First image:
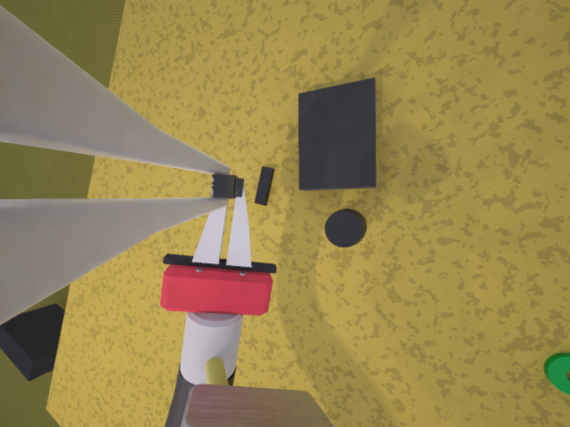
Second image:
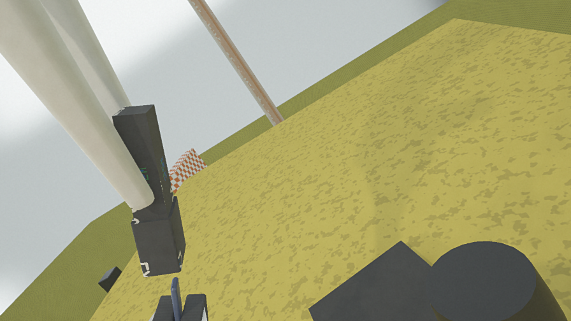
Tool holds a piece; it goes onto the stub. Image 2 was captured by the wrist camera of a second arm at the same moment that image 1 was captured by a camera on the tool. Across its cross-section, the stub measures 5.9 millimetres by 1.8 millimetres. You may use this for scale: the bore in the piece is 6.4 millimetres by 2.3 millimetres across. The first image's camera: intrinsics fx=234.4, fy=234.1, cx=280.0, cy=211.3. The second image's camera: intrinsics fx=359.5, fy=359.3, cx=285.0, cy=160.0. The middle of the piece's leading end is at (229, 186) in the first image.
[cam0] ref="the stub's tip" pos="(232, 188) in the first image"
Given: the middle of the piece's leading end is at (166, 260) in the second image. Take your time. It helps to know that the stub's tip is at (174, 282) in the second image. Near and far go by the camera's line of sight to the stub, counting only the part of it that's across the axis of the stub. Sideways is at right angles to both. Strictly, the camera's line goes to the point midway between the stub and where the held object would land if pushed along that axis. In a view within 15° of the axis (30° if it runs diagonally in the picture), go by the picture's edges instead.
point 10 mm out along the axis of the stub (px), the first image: (232, 189)
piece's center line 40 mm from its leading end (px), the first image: (221, 186)
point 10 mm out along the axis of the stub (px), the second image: (170, 255)
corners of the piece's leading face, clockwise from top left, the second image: (152, 249), (186, 244), (181, 272), (143, 278)
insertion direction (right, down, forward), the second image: [-0.01, 0.92, 0.38]
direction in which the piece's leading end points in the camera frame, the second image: [0.06, 0.93, 0.35]
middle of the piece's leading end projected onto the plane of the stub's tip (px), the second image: (169, 279)
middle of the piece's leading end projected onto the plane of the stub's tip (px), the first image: (230, 186)
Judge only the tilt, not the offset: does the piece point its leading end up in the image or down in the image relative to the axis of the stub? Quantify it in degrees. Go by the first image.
down, 3 deg
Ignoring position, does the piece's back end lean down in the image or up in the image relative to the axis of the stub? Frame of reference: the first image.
up
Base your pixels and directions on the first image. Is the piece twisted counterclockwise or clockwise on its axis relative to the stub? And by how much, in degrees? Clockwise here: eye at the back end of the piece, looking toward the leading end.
0 deg
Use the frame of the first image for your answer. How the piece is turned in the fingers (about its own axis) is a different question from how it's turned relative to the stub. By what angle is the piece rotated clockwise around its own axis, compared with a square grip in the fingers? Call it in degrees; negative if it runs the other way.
0
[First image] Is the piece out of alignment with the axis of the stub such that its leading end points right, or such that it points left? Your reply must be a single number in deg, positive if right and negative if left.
3
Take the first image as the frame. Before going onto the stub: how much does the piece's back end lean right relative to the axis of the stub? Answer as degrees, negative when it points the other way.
-3
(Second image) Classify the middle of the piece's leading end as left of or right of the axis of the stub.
left
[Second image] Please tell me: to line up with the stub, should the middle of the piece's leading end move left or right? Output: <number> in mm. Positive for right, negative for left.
1.4
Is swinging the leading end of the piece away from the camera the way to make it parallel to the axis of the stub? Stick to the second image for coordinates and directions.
yes
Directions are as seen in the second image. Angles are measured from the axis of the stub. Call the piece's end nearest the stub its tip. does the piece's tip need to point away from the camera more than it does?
yes
